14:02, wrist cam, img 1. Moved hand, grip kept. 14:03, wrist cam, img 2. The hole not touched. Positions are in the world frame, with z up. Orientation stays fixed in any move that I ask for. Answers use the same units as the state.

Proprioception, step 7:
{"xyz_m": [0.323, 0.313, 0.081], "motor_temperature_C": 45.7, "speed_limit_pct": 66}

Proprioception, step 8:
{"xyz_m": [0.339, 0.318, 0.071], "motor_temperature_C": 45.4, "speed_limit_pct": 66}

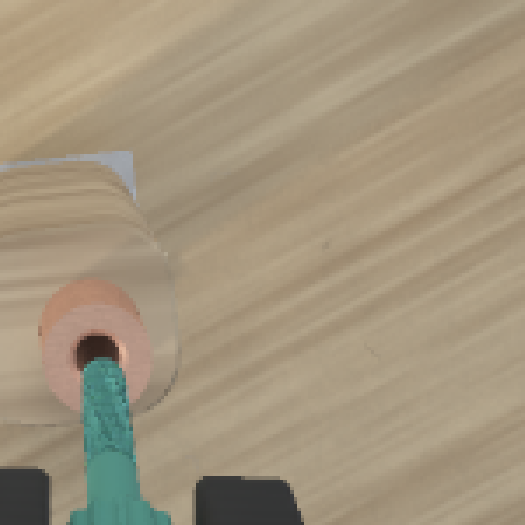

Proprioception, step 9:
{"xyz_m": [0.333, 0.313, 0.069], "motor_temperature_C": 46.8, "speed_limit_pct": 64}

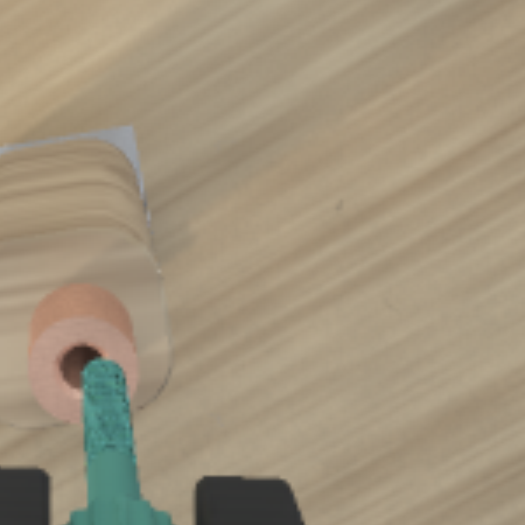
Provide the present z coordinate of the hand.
0.069 m
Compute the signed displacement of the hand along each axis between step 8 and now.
[-0.006, -0.005, -0.002]
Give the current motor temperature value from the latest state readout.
46.8 C
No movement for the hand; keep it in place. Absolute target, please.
[0.333, 0.313, 0.069]
